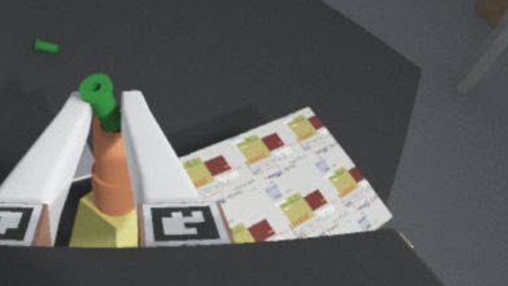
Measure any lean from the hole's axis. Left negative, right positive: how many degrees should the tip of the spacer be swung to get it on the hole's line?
-16°

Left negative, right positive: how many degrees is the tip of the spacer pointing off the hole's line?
16°

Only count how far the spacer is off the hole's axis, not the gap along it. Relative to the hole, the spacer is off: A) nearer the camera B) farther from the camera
A

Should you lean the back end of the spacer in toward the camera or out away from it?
away

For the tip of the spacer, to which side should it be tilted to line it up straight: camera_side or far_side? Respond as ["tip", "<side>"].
["tip", "camera_side"]

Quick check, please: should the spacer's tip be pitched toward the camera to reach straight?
Yes
